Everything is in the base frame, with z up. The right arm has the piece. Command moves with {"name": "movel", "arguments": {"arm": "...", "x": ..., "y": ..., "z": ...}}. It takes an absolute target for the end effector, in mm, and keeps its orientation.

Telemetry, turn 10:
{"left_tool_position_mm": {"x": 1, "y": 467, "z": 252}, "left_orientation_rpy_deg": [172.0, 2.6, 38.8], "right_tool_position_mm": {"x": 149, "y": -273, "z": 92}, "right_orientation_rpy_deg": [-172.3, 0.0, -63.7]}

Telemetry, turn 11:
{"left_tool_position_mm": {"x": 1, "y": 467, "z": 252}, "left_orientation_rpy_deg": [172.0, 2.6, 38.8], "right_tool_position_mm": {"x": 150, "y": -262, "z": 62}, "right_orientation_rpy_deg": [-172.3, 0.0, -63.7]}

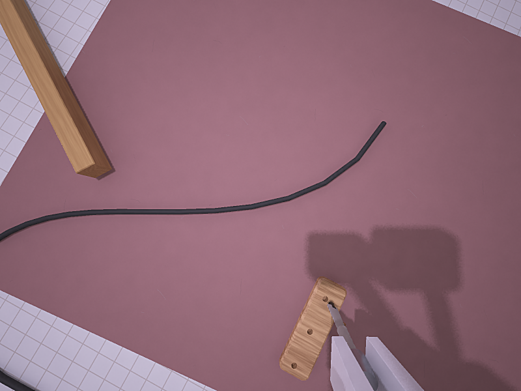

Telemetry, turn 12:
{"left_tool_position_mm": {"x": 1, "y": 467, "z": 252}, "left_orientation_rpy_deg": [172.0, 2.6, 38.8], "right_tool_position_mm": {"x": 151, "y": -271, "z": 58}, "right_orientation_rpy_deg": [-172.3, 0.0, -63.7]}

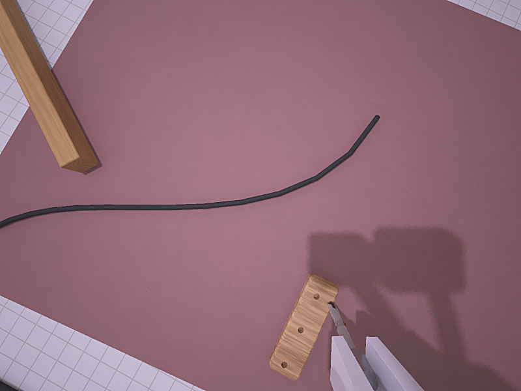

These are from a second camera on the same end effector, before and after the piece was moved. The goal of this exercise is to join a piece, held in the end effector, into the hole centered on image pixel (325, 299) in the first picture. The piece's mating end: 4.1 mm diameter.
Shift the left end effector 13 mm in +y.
{"name": "movel", "arguments": {"arm": "left", "x": 1, "y": 480, "z": 252}}

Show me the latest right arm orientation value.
[-172.3, 0.0, -63.7]
